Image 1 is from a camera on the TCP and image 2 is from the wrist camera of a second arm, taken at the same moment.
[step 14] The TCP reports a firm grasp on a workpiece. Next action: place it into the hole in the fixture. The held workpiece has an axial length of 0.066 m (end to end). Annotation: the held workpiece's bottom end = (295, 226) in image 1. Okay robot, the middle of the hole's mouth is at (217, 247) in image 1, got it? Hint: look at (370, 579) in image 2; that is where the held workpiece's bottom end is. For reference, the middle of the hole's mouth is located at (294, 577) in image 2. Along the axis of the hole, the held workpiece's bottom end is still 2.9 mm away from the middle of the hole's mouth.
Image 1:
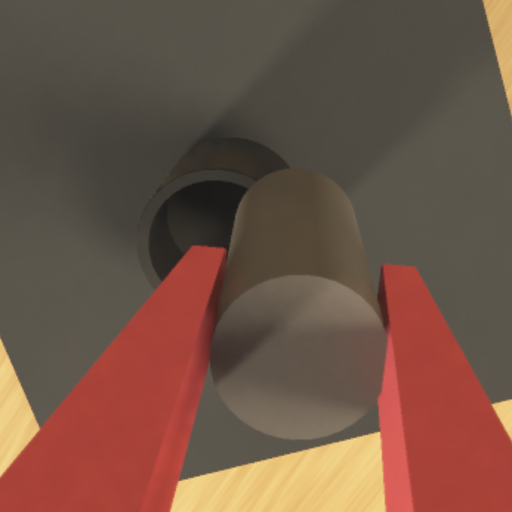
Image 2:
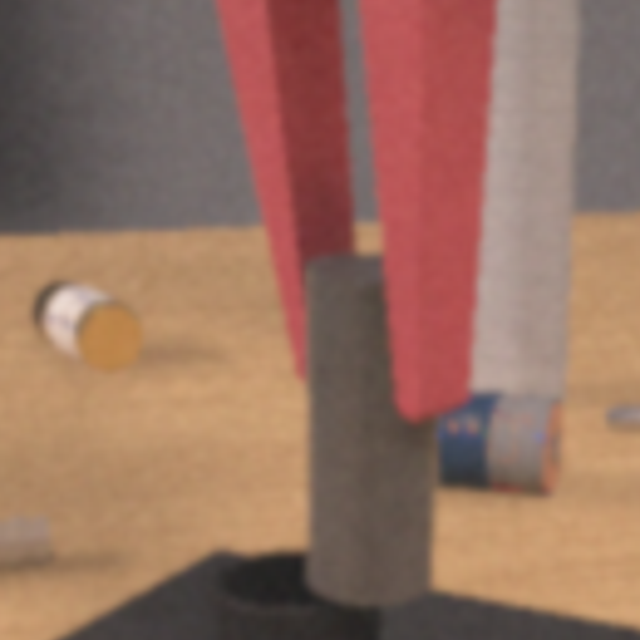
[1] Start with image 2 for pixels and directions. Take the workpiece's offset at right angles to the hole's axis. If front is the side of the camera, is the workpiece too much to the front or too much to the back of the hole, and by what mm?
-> Too much to the front, 9.6 mm.
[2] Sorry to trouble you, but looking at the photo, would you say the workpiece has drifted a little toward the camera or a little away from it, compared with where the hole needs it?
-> toward
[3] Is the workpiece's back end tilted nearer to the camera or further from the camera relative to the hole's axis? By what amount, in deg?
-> Nearer, 1.7 degrees
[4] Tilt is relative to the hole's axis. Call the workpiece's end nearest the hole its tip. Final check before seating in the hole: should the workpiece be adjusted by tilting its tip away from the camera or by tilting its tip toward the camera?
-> It should be adjusted by tilting its tip 1.7° toward the camera.
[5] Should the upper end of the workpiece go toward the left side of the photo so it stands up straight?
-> Yes
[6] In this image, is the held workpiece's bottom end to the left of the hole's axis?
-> No
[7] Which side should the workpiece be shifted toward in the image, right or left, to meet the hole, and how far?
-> Left, 16.6 mm
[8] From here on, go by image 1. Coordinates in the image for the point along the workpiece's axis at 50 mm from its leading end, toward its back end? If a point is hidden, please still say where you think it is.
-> (298, 317)
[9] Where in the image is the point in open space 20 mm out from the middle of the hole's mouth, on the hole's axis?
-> (204, 279)
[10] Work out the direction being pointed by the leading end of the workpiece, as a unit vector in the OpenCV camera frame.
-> [0.00, -0.26, 0.97]
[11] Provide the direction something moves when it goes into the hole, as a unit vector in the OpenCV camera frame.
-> [0.06, -0.28, 0.96]
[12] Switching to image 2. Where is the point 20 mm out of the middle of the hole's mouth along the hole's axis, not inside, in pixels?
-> (289, 491)
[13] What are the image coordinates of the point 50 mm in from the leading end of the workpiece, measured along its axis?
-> (374, 348)
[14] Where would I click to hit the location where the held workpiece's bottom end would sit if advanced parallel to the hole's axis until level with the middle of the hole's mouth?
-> (370, 591)
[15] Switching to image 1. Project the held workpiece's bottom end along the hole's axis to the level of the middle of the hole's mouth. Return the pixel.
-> (295, 222)
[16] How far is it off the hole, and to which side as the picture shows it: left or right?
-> 16.0 mm to the right
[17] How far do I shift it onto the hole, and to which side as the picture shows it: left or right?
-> 16.0 mm to the left
